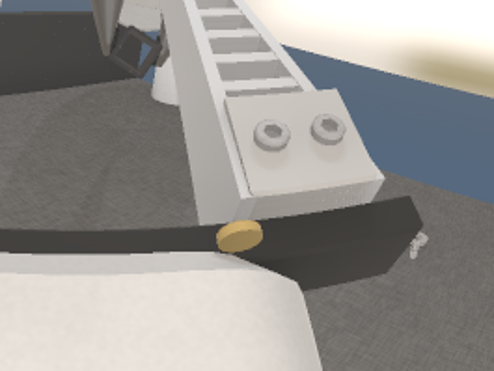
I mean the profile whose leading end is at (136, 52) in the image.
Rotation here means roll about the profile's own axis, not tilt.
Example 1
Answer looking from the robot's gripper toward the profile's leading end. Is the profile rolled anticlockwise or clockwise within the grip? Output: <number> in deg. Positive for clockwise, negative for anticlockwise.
-22
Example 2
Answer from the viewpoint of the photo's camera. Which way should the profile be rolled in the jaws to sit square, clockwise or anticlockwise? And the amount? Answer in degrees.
anticlockwise, 22°
